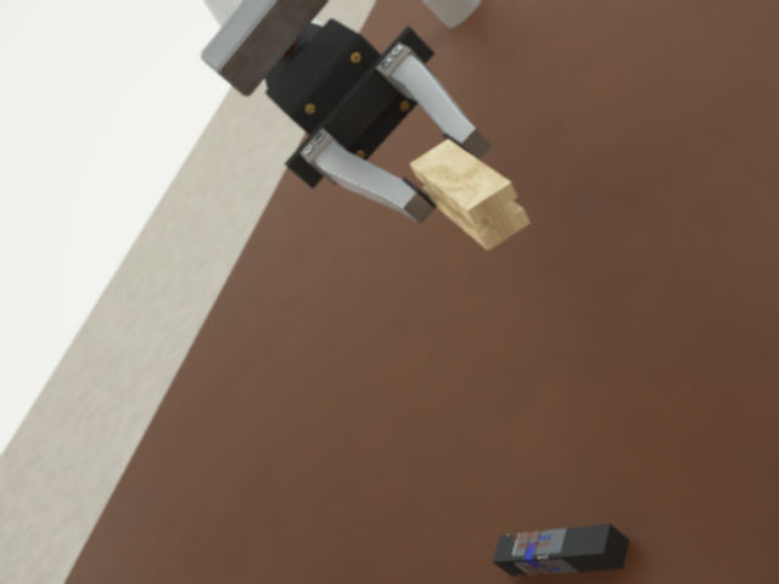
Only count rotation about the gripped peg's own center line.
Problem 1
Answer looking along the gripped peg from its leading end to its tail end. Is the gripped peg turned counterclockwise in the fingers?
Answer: no

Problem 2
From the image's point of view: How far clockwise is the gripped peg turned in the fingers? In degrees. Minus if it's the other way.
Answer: 16.6

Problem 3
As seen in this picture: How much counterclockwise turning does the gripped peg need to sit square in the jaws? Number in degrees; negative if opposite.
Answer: 16.6

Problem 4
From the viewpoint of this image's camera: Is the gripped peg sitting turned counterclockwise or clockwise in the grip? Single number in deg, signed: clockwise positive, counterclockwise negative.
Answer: 16.6
